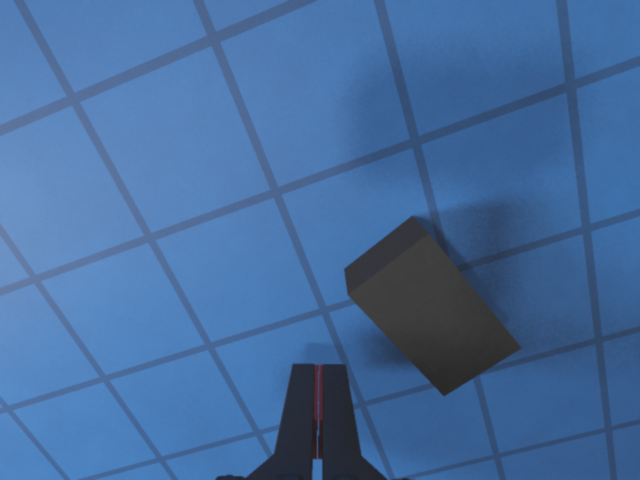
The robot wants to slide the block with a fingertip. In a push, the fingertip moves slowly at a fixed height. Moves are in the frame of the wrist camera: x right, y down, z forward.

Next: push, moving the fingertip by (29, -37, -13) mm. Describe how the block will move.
It slides, and turns clockwise by about 40° (seen from above).
